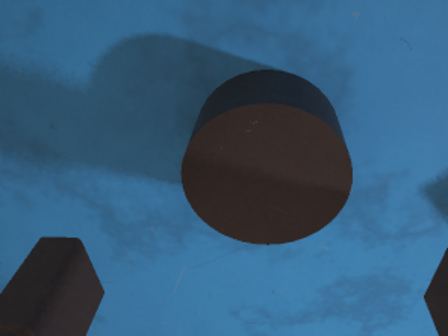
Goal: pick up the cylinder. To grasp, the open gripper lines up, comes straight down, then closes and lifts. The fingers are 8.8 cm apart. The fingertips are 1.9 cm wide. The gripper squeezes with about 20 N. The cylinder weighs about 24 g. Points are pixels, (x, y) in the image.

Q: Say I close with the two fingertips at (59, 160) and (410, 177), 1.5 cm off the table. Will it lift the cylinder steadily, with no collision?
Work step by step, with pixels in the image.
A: Way in: clear.
The fingers overlap it by 0.6 cm from their tips.
Width at the pads: 4.0 cm
Once gripped, the pads press on it head-on.
Weight: about 24 g
Center of mass: (267, 162), 0.0 cm horizontally from the middle of where it's gripped
The pads can hold that.
Answer: Yes
